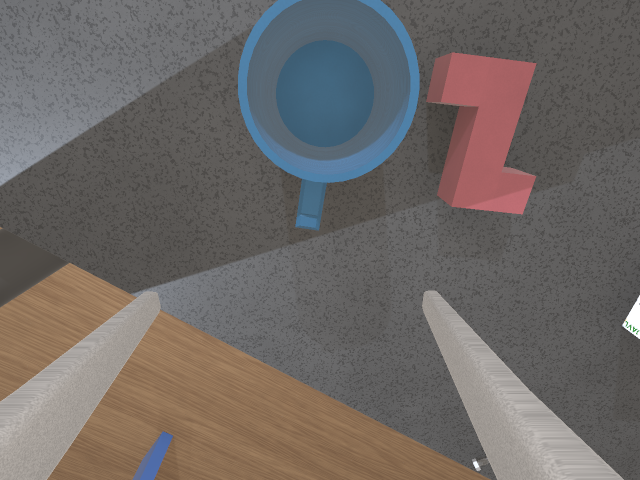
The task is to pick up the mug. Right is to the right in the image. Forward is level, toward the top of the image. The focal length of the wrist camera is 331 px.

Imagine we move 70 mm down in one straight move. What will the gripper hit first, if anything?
Nothing

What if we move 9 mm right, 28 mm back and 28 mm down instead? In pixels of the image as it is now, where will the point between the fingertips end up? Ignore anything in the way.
[317, 318]

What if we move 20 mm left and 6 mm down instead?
[235, 291]

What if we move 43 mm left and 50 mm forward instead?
[134, 148]

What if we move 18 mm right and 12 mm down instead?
[341, 282]
